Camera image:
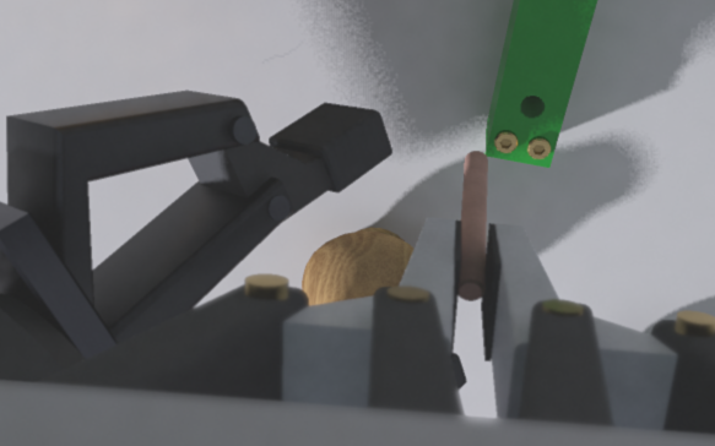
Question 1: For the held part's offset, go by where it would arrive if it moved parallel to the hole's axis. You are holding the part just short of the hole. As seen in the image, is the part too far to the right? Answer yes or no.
No

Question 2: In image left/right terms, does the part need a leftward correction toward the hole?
No

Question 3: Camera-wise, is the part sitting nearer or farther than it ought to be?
nearer
